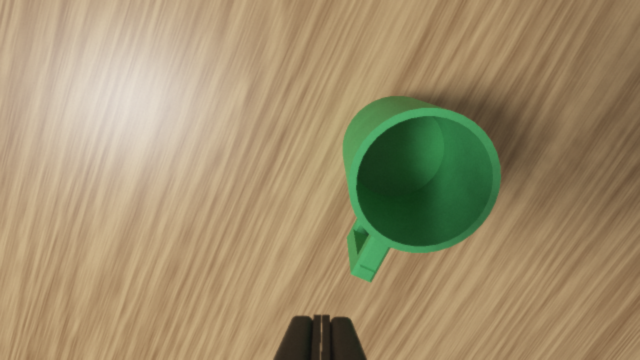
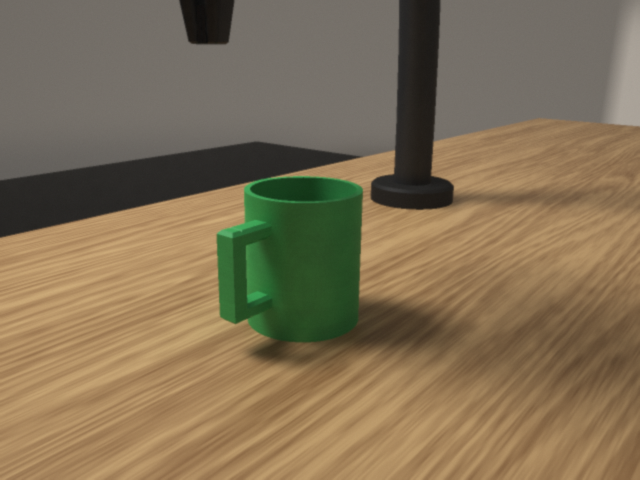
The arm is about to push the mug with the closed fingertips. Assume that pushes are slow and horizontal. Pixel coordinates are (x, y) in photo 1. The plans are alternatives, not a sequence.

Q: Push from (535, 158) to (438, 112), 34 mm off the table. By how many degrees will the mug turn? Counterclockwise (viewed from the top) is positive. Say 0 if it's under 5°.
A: 35

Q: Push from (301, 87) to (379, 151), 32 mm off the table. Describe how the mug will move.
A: It slides along with almost no turn.

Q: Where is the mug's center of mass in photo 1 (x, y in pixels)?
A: (399, 171)
